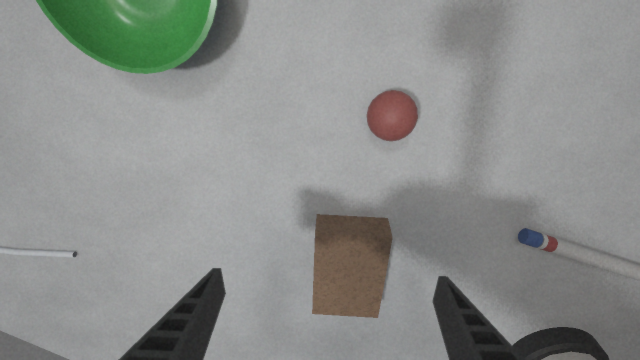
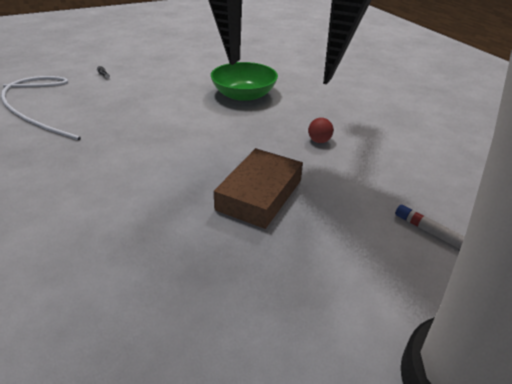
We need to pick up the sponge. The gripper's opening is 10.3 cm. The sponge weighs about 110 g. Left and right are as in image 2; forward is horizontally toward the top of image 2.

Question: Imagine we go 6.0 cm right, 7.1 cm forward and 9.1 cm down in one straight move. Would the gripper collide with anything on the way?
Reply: No.
